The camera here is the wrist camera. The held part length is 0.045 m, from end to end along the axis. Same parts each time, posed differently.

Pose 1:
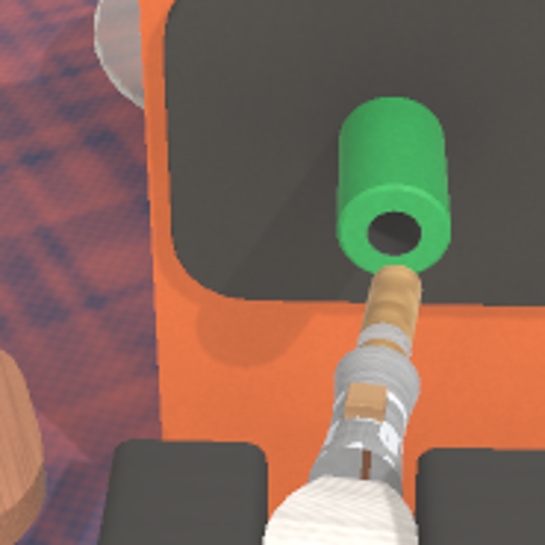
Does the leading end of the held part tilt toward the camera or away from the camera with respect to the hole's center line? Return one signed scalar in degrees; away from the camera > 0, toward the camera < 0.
7
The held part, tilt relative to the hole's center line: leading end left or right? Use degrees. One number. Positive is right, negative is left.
7
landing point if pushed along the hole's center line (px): [394, 206]
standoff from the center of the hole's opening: 12 mm

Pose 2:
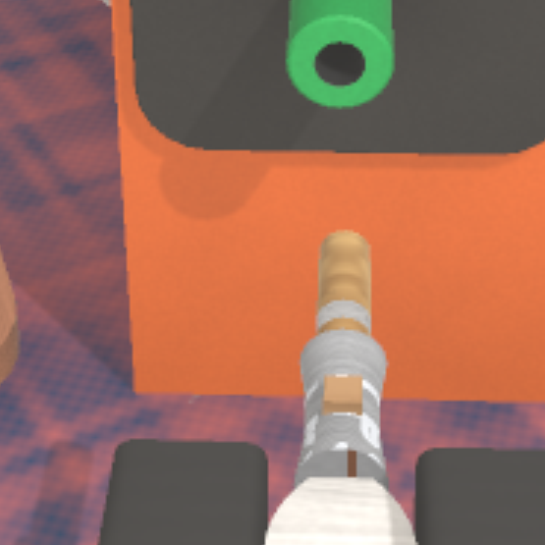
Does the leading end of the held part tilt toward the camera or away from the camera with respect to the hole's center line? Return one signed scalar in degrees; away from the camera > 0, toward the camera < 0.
0
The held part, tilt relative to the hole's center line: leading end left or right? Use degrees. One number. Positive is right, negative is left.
0
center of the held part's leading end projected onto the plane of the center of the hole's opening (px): [346, 87]
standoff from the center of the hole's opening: 28 mm

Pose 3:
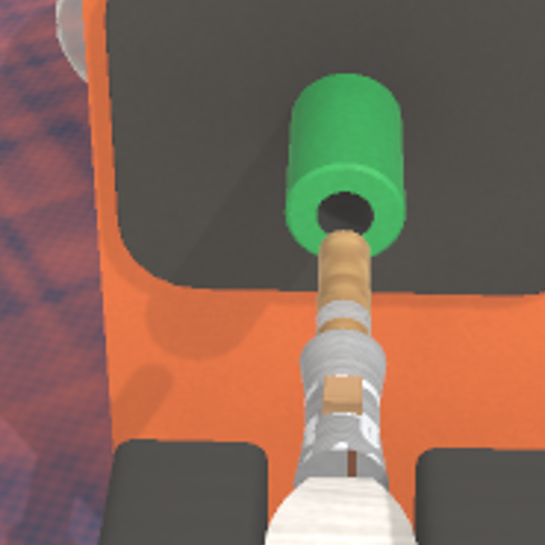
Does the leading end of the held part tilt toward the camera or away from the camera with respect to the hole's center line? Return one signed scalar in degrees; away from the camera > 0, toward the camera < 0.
0
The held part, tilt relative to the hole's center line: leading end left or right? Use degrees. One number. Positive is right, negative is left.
0
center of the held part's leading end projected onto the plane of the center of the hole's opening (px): [344, 215]
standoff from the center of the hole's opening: 5 mm

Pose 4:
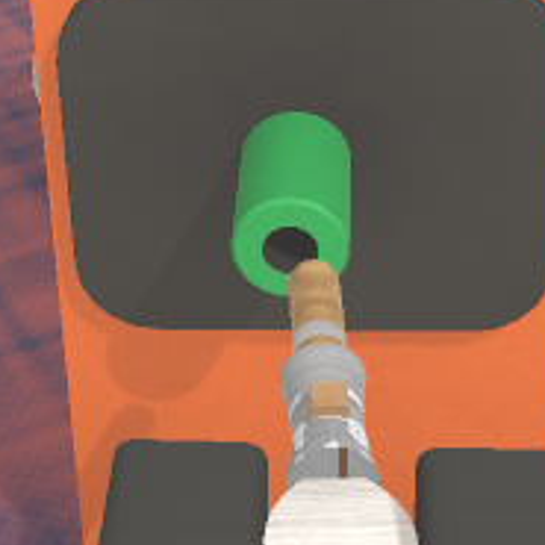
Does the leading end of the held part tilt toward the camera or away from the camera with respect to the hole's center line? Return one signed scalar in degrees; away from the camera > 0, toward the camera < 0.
4
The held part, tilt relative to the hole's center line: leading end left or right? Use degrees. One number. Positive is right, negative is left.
-4
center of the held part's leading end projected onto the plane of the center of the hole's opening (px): [315, 244]
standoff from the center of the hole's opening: 6 mm

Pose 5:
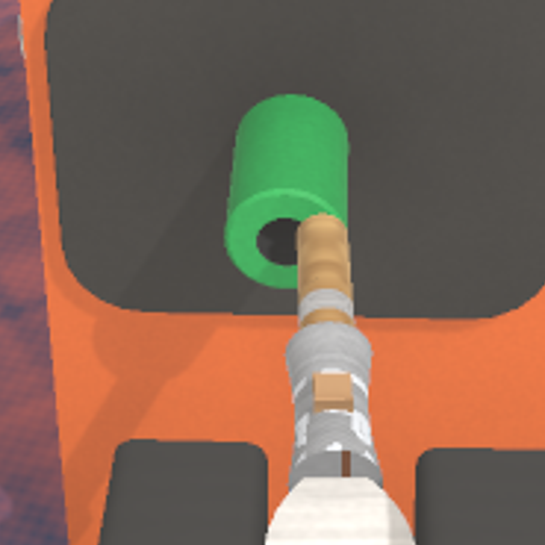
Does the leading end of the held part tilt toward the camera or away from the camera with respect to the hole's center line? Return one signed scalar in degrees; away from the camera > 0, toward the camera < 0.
-3
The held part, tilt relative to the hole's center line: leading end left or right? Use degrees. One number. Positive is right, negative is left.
-3
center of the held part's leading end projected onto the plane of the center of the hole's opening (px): [322, 225]
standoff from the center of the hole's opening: 1 mm

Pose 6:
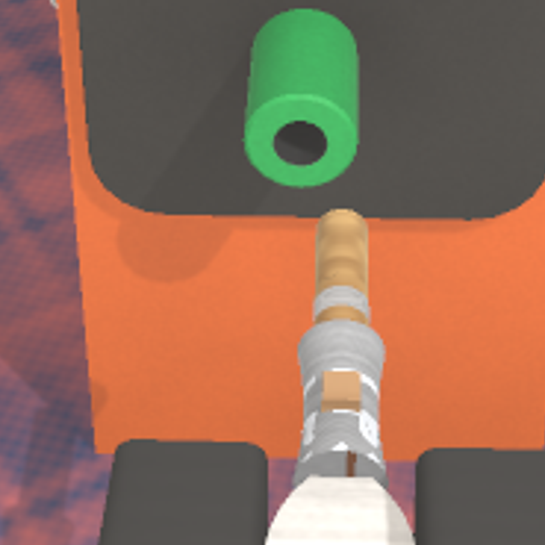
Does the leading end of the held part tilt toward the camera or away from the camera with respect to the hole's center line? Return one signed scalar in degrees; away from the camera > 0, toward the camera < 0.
-3
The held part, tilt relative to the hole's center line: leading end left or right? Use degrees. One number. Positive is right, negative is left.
0
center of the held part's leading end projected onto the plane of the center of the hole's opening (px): [342, 128]
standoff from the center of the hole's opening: 15 mm

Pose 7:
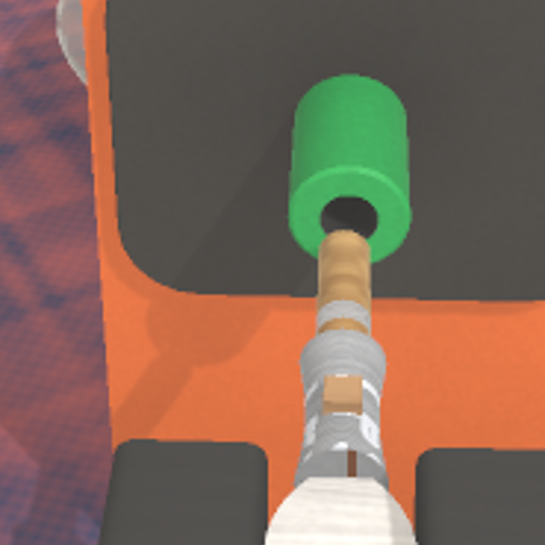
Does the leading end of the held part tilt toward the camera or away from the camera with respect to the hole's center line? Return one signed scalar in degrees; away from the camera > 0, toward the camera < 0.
0
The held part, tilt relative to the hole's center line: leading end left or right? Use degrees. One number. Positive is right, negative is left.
0
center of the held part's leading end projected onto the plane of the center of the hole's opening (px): [344, 233]
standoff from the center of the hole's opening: 3 mm

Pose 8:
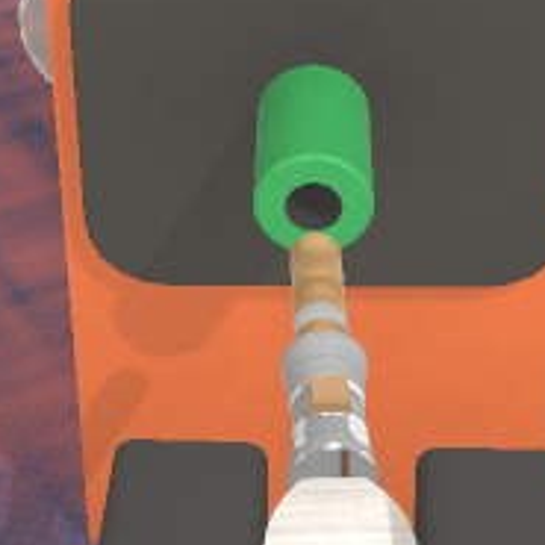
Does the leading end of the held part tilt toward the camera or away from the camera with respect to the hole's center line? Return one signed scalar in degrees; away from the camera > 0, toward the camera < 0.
0
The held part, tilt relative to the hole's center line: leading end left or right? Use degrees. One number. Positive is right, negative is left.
-3
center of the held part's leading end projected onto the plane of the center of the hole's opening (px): [314, 222]
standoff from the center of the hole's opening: 5 mm
